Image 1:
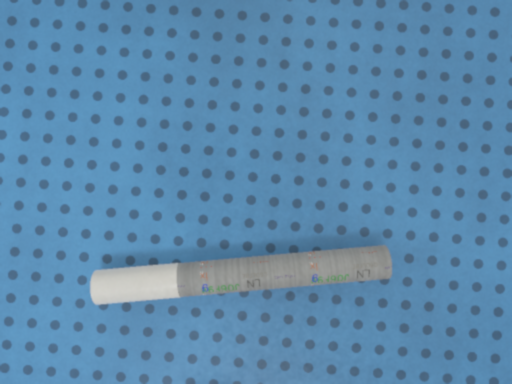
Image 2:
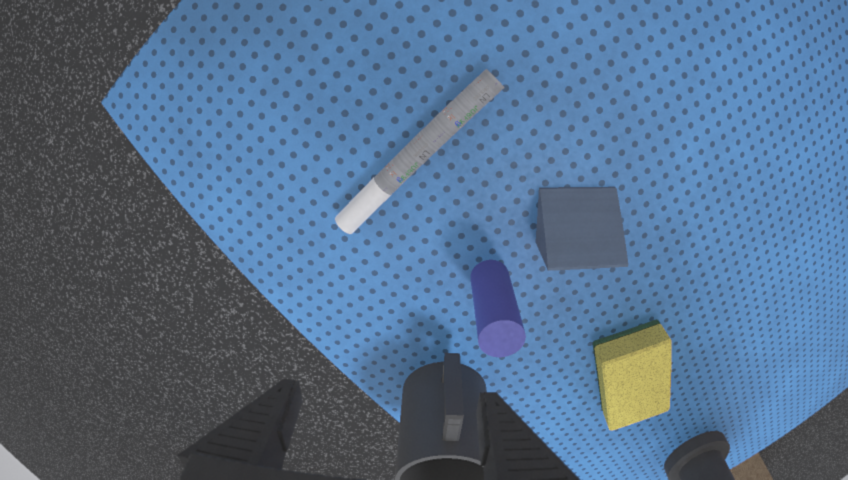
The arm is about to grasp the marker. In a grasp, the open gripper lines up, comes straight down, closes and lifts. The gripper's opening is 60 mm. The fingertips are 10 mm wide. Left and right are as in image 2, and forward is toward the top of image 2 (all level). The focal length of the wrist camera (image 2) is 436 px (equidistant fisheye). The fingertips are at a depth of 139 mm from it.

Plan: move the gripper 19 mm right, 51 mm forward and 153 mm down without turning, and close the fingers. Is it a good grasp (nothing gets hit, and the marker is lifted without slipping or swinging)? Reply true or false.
false
